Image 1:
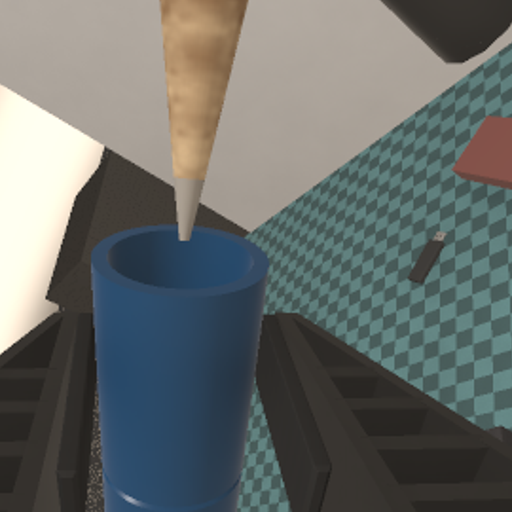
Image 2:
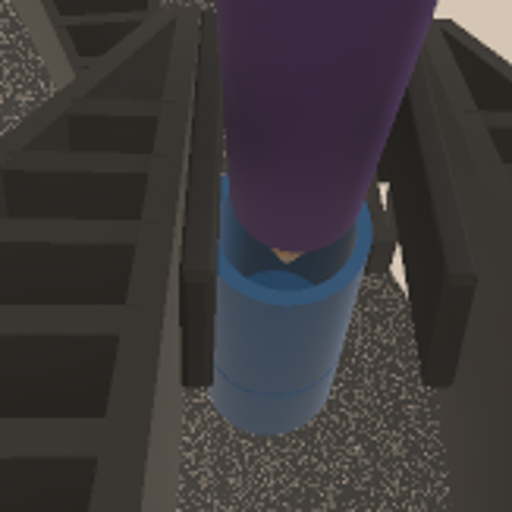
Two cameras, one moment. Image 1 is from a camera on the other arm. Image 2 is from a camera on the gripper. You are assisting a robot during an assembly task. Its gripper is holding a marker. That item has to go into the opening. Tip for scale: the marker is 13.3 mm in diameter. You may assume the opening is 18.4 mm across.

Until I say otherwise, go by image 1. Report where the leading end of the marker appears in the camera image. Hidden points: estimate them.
(184, 240)

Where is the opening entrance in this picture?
(180, 256)

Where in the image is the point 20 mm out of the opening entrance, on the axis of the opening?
(187, 79)

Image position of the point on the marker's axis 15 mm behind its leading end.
(194, 115)

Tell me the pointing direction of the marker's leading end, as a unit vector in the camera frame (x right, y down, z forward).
[-0.08, 0.92, 0.39]

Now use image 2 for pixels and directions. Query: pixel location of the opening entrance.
(287, 226)

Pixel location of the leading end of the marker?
(286, 258)

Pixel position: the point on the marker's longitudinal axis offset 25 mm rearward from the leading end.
(294, 203)

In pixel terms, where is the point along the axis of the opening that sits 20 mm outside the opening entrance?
(297, 142)

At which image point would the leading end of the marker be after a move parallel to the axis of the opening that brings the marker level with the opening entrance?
(286, 259)

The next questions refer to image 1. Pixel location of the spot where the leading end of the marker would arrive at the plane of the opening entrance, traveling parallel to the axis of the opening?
(184, 242)

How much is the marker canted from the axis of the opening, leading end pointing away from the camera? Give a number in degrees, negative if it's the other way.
-13.3

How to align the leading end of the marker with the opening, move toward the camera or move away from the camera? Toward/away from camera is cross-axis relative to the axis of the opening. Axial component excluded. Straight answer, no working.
toward

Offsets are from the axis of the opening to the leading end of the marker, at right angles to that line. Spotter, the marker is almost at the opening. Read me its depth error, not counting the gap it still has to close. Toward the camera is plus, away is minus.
-5 mm

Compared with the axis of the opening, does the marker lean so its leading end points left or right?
left

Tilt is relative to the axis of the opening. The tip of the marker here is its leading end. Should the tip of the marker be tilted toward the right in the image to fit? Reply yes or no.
yes
